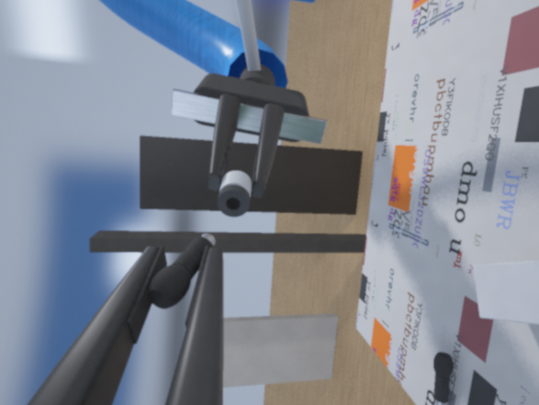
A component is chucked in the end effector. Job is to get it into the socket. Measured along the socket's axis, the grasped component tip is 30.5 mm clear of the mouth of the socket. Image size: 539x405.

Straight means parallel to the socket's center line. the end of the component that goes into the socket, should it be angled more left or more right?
left

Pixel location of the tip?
(208, 239)

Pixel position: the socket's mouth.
(233, 204)

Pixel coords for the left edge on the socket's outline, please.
(225, 202)

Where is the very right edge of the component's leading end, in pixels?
(215, 242)

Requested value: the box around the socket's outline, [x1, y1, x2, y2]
[225, 197, 240, 210]

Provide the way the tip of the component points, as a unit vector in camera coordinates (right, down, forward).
[0.30, -0.49, 0.82]

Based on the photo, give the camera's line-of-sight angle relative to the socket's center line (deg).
33°

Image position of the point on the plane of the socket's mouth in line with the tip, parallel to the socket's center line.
(217, 203)

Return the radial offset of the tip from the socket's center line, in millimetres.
8 mm
